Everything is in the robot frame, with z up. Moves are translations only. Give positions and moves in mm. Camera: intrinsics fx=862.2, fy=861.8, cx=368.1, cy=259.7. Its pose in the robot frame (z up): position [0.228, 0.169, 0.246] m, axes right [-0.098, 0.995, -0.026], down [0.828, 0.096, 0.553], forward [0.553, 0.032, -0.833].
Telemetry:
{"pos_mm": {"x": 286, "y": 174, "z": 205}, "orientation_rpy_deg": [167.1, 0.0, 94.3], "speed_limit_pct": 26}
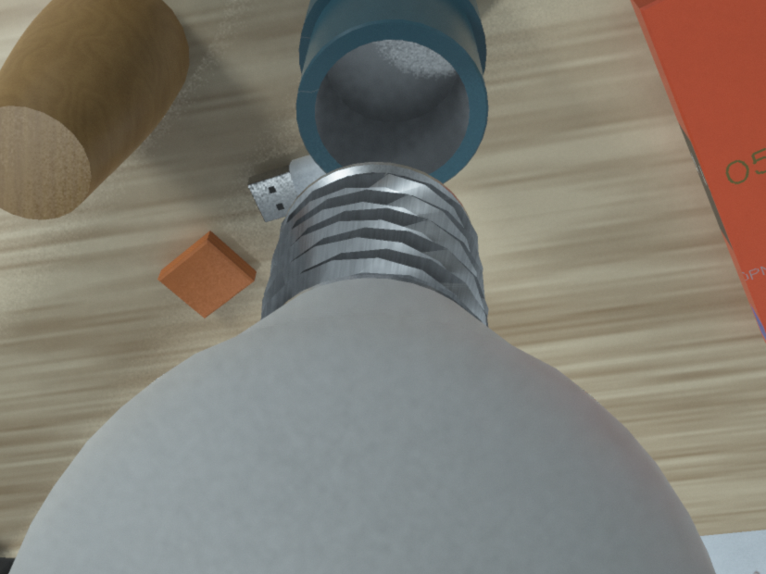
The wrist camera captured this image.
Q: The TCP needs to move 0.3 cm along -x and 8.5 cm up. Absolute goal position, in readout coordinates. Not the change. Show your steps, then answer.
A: Now at {"x": 286, "y": 174, "z": 205}
Move by {"x": -3, "y": 0, "z": 85}
x: 286 - 3 = 283
y: 174 + 0 = 174
z: 205 + 85 = 290
So: {"x": 283, "y": 174, "z": 290}
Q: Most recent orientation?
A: [167.1, 0.0, 94.3]
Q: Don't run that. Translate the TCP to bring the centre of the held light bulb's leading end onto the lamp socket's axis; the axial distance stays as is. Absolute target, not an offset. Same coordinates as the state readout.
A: {"x": 287, "y": 176, "z": 205}
